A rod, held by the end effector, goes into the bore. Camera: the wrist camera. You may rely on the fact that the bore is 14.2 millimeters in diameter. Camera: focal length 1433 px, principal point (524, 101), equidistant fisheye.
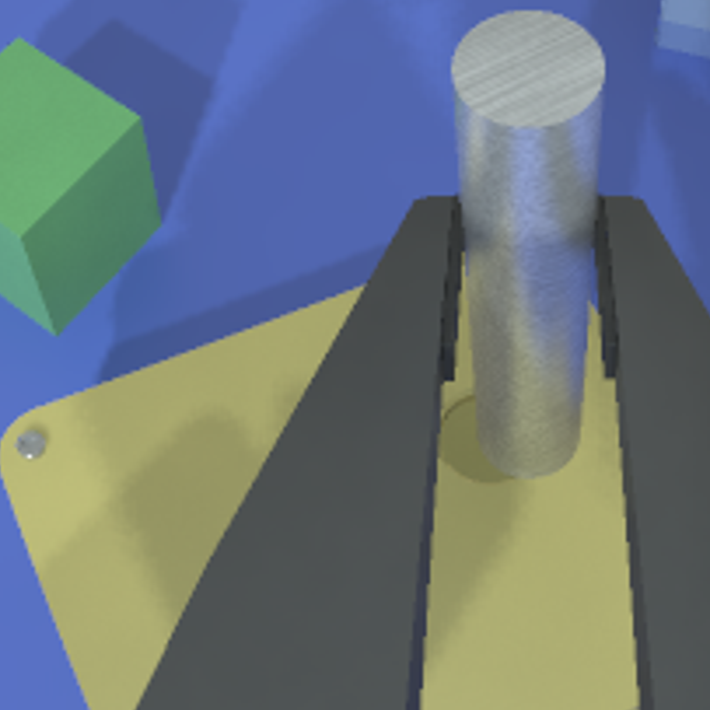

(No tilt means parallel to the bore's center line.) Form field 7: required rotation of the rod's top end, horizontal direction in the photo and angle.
Right, 6°

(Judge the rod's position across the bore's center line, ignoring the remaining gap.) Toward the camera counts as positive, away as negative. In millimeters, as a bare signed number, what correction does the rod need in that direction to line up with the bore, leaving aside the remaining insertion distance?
-6

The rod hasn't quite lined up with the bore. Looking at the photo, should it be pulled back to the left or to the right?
It should be pulled back to the left.

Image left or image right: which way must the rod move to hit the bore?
Image left

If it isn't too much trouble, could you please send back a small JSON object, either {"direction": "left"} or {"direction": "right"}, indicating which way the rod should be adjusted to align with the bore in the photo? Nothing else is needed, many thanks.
{"direction": "left"}
